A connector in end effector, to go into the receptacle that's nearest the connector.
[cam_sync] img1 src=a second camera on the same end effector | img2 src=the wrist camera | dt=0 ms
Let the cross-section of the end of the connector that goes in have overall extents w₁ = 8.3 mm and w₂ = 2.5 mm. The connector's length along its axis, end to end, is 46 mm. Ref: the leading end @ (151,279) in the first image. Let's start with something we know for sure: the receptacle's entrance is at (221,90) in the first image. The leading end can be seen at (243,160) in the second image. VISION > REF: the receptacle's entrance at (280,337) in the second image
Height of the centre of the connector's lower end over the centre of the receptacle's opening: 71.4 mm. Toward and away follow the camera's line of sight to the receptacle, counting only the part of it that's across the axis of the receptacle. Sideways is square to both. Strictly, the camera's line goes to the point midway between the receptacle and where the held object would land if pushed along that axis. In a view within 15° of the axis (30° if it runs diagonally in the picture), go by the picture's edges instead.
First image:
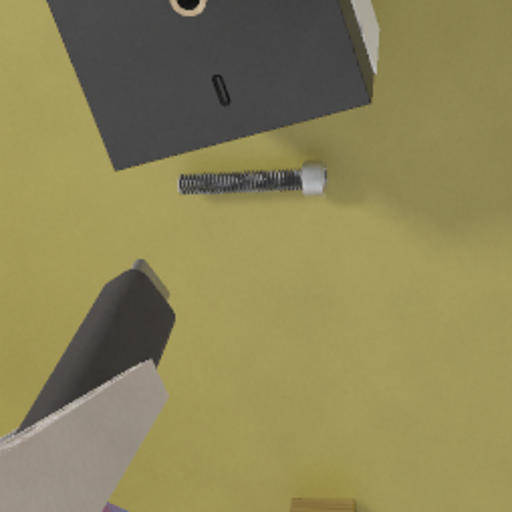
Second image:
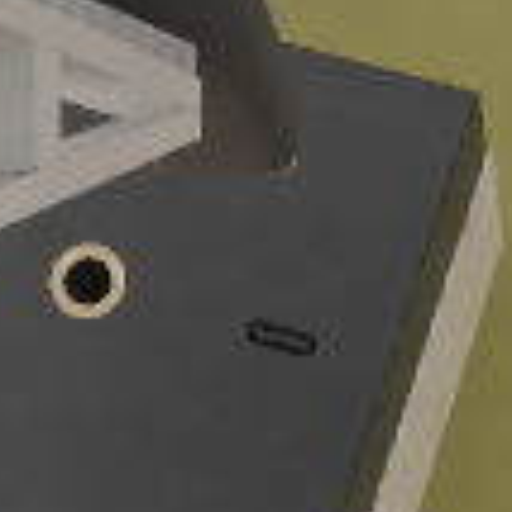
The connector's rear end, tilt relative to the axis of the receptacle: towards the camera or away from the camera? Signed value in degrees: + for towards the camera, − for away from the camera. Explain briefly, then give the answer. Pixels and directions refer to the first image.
Leading end at (151,279)
20 mm back along its center line: (113,357)
If it were straight, that would be at (106,363)
The difference has a component of 8.4 px towards the camera
At about 6.12 px/mm, that's 8.4 / 6.12 = 1.4 mm
Its rear end leans asin(1.4 / 20) = 4° that way, so its leading end points away from the camera
Answer: 4
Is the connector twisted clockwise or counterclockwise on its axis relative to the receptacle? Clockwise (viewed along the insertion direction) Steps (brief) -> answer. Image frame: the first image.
Across its leading end, its midline runs from (136,259) to (167,299)
Matched to the receptacle, that would run from (143,256) to (160,301)
So it's rolled about 17° counterclockwise
Answer: counterclockwise
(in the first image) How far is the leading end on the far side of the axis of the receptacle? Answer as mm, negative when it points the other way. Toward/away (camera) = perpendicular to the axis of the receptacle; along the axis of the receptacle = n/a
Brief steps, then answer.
The first image: leading end at (151,279), receptacle at (221,90)
The second image: leading end at (243,160), receptacle at (280,337)
Let g be the gap along the axis, d the offset away from the first image's camera, and s the offset to the right in the first image
s ≈ 7.1 mm
In the first image it looks 31.0 mm out along the axis: 0.39 g + 0.92 d - 0.04 s = 31.0
In the second image it looks 12.7 mm out along the axis: 0.25 g - 0.94 d - 0.22 s = 12.7
Solving: g = 71.3 mm, d = 3.8 mm
Answer: 3.8
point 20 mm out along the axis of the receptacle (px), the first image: (201,120)
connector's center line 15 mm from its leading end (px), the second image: (204,83)
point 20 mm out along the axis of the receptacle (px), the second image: (252,300)
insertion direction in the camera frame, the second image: [0.14, 0.13, 0.98]
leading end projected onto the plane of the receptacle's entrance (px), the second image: (348,340)
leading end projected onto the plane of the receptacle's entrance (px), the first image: (238,117)
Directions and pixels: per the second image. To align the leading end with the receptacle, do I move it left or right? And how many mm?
8.0 mm left
